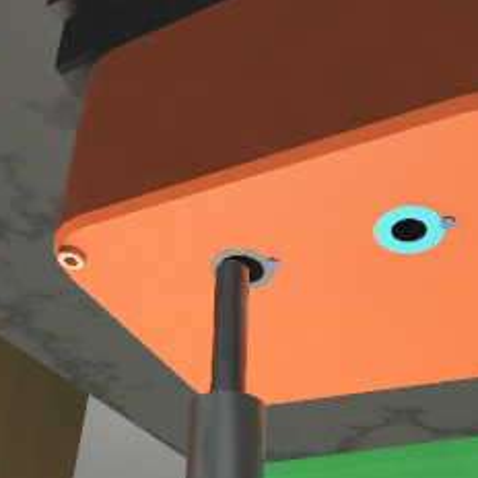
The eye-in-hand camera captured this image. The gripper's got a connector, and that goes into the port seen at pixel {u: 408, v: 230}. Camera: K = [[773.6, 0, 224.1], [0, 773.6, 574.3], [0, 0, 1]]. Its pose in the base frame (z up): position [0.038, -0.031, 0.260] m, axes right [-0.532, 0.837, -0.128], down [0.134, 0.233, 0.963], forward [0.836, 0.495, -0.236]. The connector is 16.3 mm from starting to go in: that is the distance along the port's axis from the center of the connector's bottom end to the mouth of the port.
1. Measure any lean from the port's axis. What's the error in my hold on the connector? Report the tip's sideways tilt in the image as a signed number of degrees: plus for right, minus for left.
-5.4°
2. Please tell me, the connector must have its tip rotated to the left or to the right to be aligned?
To the right.
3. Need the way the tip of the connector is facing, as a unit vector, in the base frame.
[0.05, -0.08, -1.00]
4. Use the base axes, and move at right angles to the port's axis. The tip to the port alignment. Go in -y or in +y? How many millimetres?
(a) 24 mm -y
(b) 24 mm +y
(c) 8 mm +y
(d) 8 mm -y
b
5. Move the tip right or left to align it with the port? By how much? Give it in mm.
Right, 21 mm
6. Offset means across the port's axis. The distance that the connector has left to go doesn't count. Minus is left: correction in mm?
21 mm
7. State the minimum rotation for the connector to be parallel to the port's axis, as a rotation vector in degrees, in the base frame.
[5, 3, 0]
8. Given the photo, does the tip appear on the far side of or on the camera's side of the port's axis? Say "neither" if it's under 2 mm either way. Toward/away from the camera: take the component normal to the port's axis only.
Camera's side
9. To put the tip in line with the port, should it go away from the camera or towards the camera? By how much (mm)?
Away, 12 mm
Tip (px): (232,267)
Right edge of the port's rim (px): (426,231)
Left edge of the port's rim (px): (391,229)
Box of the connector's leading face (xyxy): [220, 259, 244, 274]
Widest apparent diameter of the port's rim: 36 px
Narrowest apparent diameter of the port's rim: 24 px
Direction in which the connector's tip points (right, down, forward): [0.03, -0.97, 0.24]
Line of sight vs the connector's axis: 54.4 degrees
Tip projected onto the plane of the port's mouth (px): (249,151)
